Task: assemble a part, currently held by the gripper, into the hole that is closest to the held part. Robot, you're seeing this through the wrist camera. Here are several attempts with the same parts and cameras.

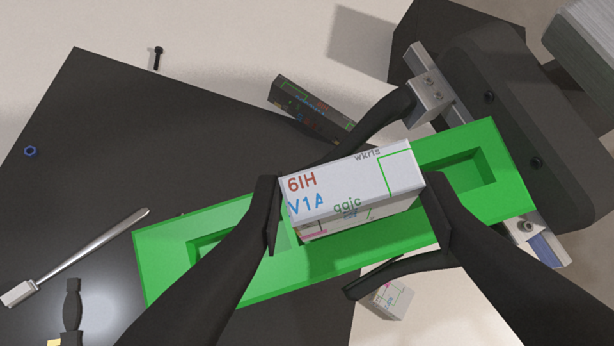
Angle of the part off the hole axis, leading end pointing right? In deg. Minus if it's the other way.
2
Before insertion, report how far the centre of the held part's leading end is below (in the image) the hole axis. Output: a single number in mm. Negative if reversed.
0
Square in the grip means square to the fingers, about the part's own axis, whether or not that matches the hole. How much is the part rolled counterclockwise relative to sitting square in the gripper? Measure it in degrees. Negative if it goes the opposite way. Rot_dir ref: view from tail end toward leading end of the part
16
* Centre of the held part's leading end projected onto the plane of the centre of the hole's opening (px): (347, 212)
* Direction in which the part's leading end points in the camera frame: [0.08, 0.29, 0.95]

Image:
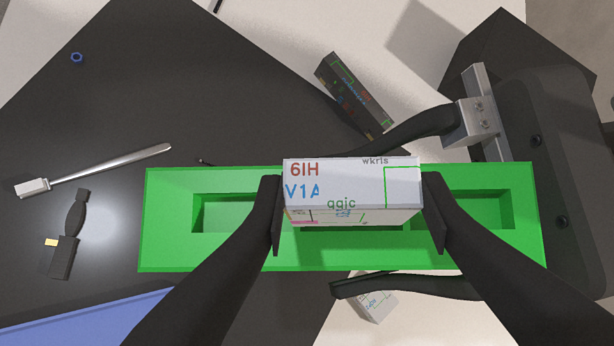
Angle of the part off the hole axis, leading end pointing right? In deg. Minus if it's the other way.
1
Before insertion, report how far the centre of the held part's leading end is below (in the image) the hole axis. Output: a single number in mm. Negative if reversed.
-1
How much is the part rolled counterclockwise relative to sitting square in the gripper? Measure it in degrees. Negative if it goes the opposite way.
0
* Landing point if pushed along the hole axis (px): (344, 208)
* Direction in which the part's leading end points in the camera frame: [0.05, 0.27, 0.96]

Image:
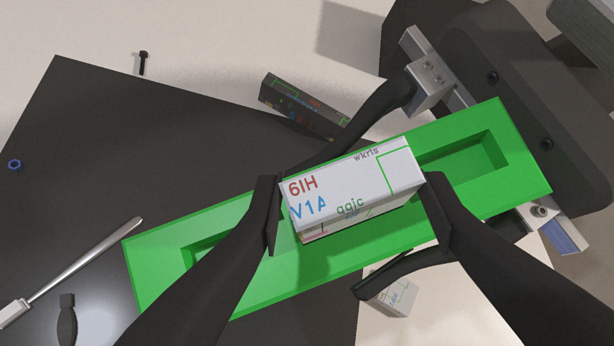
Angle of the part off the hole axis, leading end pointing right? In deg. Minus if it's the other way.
0
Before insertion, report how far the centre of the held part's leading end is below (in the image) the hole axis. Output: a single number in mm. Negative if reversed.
0
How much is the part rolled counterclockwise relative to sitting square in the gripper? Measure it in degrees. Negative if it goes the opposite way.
21
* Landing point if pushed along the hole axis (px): (345, 205)
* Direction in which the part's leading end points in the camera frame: [0.05, 0.27, 0.96]

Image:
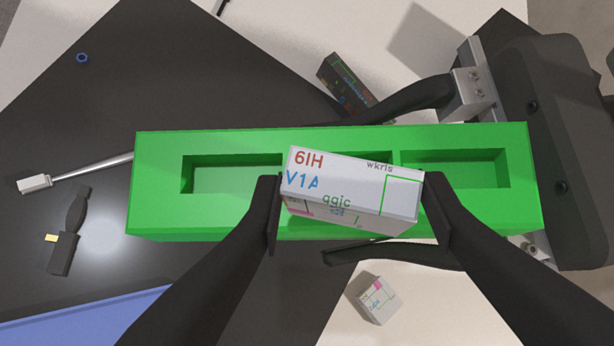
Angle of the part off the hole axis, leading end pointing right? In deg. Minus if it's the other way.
0
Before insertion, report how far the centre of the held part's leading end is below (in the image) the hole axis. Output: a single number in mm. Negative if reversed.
13
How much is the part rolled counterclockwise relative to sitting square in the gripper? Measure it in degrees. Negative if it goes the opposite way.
-13
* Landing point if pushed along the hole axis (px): (345, 206)
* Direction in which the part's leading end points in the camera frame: [0.05, 0.27, 0.96]
